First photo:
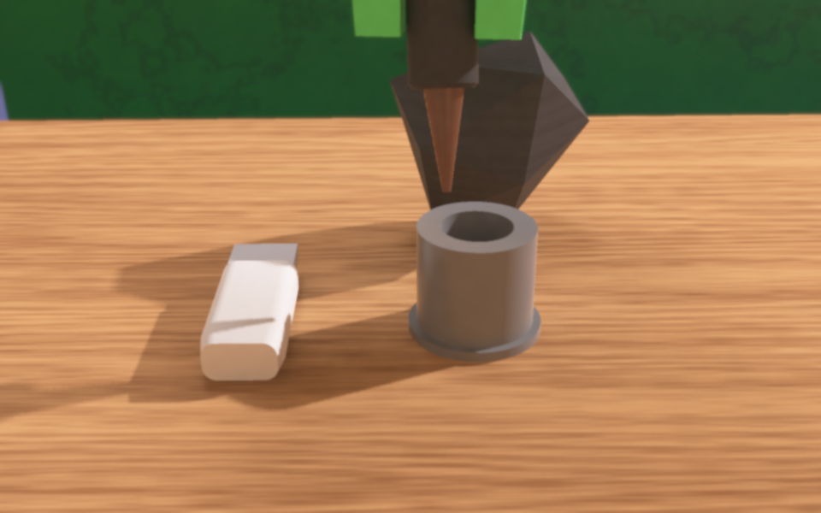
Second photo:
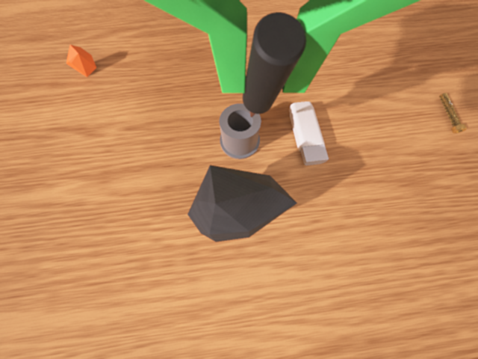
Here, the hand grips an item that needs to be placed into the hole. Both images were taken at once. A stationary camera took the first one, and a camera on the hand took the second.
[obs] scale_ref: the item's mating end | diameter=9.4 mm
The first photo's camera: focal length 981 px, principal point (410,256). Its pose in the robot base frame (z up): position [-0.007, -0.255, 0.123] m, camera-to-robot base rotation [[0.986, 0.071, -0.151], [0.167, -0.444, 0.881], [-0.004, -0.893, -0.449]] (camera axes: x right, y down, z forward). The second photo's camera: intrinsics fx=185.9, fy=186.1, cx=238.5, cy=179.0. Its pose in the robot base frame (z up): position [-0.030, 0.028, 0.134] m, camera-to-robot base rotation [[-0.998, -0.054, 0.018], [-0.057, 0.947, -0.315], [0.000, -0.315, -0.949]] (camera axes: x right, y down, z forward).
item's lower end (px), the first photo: (446,191)
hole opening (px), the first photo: (477,225)
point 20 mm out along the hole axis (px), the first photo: (479,144)
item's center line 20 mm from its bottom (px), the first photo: (444,104)
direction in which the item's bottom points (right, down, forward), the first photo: [0.03, 0.99, 0.16]
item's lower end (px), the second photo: (251,115)
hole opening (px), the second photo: (240,120)
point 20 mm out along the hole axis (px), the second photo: (240,99)
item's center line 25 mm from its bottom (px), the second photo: (258,97)
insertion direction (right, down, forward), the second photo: [0.00, 0.32, 0.95]
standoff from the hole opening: 7.5 mm
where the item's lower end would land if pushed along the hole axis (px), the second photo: (250,122)
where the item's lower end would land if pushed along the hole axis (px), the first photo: (446,221)
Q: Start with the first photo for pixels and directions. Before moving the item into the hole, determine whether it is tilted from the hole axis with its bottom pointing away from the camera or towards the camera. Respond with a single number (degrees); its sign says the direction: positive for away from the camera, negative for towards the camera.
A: -18
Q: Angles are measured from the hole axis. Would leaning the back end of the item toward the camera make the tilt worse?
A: No
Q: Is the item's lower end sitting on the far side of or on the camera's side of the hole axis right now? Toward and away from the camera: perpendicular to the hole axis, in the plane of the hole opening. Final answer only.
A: far side
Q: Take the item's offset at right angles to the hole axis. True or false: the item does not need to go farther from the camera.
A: True
